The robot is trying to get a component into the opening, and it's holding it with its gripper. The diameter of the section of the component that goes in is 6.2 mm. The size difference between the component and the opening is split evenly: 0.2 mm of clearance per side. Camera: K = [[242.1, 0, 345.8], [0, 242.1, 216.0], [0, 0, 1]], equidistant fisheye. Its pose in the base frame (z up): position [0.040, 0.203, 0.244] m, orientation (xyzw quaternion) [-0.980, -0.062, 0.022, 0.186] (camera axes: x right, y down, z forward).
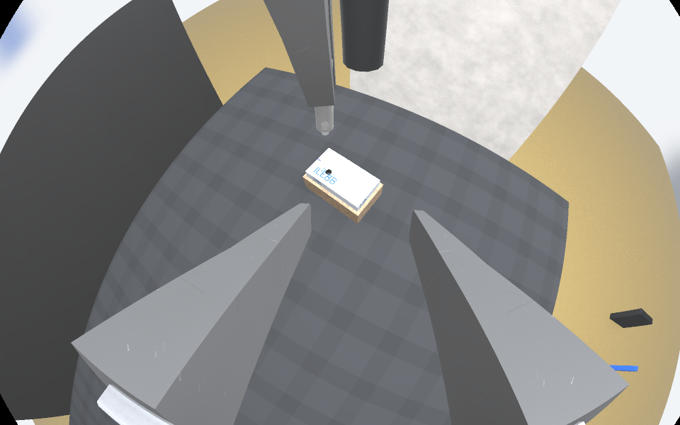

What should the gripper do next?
Swing the component's tail end 4 degrees to the left and 6 degrees nearer to the camera, pivoting on its lower end. Shift the component 2.1 mm to the left and 1.8 mm further from the camera. Then push it straight in.

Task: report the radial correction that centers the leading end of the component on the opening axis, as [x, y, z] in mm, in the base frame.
[-2.5, 1.2, 0.0]

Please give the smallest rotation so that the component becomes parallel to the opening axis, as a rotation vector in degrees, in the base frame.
[7, -2, 0]

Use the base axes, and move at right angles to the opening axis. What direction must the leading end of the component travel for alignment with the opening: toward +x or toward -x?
-x
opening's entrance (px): (328, 172)
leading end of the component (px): (325, 133)
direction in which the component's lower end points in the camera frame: [-0.03, 0.47, 0.88]
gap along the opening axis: 62.3 mm
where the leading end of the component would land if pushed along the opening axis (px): (330, 173)
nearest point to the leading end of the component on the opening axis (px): (322, 131)
